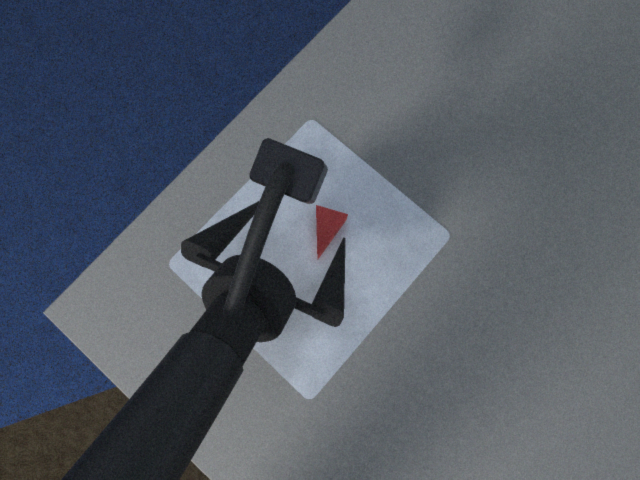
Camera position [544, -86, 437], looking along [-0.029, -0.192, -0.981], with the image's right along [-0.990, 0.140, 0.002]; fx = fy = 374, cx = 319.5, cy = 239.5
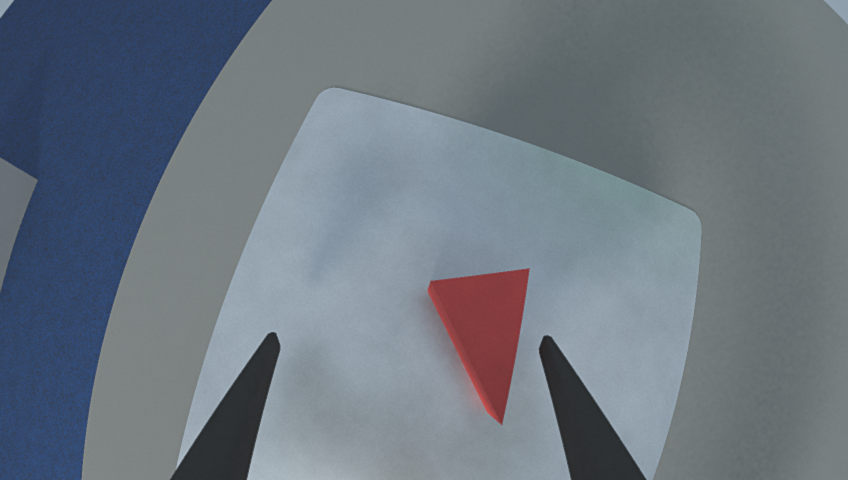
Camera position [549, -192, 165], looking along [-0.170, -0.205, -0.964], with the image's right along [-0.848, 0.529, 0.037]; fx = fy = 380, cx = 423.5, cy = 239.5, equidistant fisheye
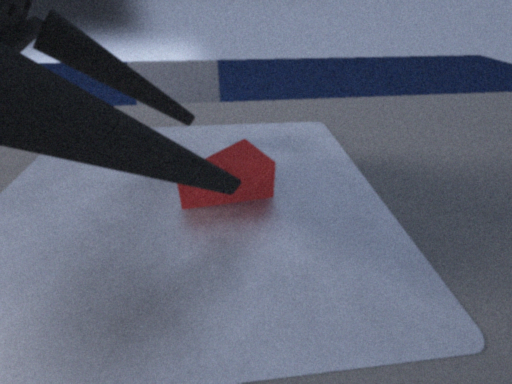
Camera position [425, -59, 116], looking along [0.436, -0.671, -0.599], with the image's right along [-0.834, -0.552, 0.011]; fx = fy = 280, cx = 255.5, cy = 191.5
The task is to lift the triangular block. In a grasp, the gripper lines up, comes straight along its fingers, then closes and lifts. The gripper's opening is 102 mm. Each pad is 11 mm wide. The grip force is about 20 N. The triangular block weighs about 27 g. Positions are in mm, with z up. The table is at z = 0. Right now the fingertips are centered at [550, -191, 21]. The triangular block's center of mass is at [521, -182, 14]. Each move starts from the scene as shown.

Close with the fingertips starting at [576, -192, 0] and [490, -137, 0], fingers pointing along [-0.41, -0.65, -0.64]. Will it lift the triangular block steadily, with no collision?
No.

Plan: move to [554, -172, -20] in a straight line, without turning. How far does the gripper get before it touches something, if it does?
About 19 mm

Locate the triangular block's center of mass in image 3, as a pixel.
[234, 174]

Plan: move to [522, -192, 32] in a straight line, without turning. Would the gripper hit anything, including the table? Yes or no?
No

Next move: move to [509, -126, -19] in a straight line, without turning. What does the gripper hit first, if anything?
The table

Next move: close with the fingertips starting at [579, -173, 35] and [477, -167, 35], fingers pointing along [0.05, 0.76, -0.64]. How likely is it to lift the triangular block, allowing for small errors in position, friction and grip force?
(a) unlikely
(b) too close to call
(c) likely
a

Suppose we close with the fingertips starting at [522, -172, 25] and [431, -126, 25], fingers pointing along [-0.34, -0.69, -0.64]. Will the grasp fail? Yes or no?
Yes

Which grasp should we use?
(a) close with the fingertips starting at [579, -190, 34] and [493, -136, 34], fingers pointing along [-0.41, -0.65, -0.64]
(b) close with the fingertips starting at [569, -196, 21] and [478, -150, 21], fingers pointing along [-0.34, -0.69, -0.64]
(b)

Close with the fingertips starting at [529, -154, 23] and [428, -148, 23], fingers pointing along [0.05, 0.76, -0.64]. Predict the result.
A finger hits the triangular block on the way in.

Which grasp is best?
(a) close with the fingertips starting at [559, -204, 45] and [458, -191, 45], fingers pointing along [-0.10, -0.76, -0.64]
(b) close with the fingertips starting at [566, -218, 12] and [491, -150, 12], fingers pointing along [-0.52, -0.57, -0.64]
(b)
